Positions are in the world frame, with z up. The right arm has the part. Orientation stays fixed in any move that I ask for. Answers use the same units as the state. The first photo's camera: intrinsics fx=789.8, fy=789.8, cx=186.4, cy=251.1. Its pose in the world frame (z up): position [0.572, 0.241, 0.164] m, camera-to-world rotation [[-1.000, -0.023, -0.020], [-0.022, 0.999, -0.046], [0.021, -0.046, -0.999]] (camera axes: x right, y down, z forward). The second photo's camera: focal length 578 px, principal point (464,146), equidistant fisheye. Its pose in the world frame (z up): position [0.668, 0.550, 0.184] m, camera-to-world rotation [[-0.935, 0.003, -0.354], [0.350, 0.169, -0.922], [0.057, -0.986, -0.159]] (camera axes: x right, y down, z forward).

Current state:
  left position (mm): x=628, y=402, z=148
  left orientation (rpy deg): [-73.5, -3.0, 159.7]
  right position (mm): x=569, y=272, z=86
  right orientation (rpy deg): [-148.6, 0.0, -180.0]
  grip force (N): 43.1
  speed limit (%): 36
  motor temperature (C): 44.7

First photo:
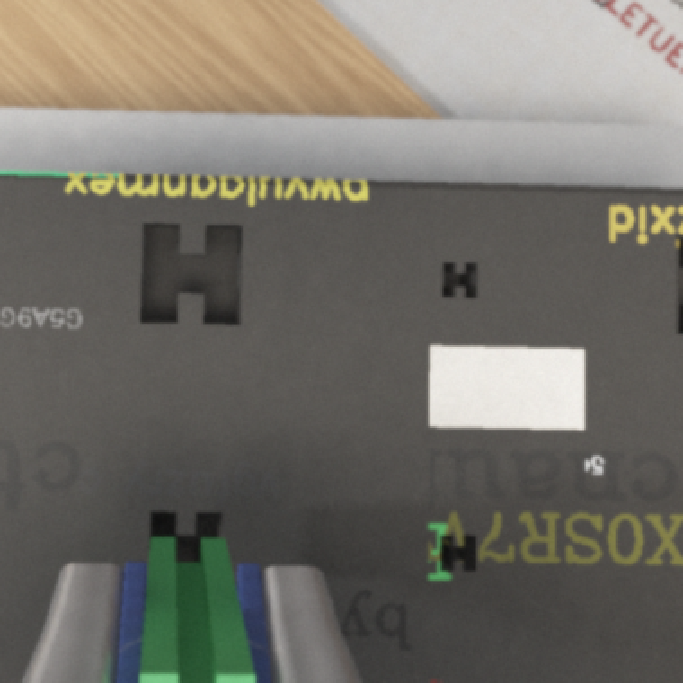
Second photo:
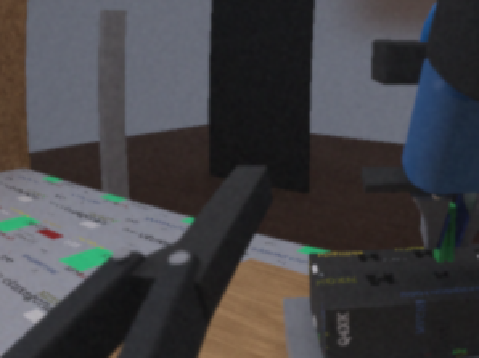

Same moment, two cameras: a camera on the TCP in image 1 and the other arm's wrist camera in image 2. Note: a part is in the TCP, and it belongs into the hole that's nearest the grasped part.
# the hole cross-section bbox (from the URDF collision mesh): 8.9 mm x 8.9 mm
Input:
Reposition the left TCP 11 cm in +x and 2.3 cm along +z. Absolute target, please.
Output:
x=738, y=402, z=171
